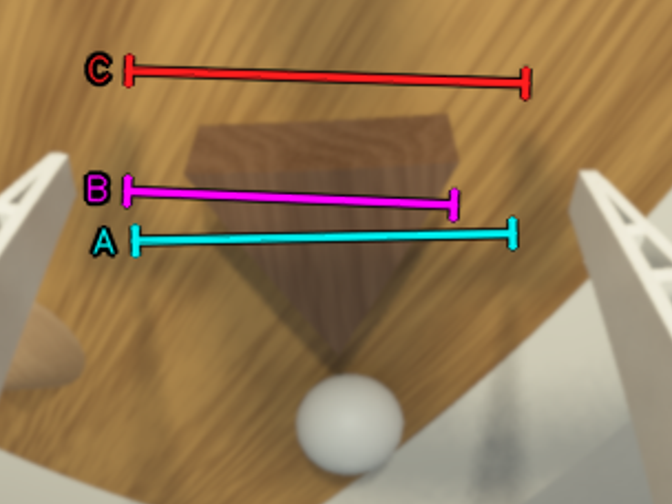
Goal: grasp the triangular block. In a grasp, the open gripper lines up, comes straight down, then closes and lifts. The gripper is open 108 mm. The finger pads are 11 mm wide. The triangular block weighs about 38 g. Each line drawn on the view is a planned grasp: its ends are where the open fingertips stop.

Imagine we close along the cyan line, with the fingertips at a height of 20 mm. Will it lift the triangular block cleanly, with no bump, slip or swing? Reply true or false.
true
